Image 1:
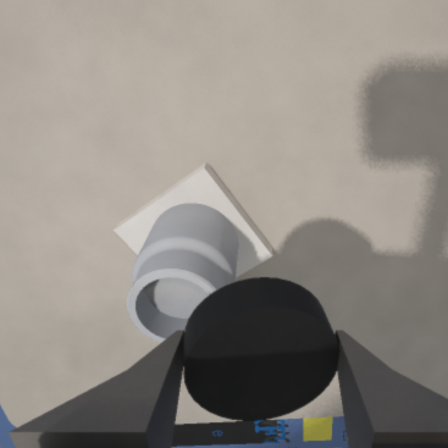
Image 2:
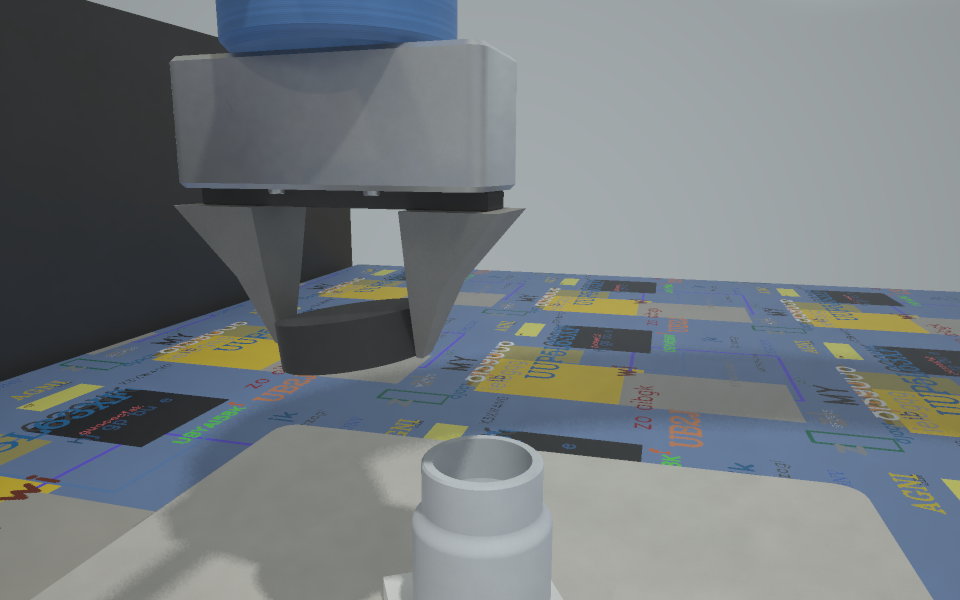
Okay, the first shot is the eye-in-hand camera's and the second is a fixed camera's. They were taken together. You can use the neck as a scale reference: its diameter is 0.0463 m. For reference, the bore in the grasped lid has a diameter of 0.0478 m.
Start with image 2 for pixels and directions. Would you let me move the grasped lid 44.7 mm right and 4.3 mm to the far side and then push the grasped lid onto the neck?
No. Swing the grasped lid's tail end 7 degrees right and 5 degrees to the near side, pivoting on its leading end. Then make that move, and push it straight on.
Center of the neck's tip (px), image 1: [175, 310]
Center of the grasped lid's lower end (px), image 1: [256, 335]
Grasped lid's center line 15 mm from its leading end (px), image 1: [263, 367]
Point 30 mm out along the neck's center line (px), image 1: [162, 355]
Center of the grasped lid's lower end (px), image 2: [357, 356]
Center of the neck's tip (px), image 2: [482, 458]
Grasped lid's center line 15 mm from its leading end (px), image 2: [351, 314]
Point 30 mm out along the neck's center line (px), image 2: [482, 383]
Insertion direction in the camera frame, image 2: [0.00, 0.98, 0.20]
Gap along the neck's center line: 42.8 mm
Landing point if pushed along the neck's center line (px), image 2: [361, 468]
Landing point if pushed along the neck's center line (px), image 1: [257, 271]
